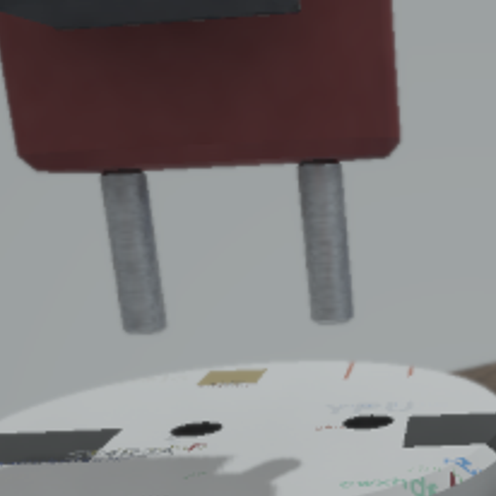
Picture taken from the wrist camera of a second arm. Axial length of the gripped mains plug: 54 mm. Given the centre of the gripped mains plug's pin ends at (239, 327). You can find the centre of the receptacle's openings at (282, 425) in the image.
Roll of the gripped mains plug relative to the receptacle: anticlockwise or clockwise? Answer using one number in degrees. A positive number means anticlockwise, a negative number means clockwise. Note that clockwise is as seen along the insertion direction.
3
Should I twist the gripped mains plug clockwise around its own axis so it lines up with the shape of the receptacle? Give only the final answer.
yes
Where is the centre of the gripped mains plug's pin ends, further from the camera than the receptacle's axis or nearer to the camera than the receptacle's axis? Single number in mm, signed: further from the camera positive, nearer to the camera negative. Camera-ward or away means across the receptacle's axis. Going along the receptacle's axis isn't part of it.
-3.9
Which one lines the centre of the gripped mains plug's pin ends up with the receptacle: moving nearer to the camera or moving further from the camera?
further
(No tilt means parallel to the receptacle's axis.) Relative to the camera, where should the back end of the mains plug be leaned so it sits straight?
Toward the camera
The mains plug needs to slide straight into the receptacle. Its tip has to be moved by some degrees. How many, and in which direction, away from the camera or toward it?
4 degrees, away from the camera.
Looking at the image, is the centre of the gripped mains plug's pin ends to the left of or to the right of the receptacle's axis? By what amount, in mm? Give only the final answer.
left, 3.1 mm
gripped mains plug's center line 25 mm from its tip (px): (208, 60)
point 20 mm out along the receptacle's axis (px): (260, 238)
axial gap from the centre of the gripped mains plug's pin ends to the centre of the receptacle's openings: 11.8 mm
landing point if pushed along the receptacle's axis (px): (254, 438)
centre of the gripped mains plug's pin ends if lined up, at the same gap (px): (269, 318)
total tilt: 4°
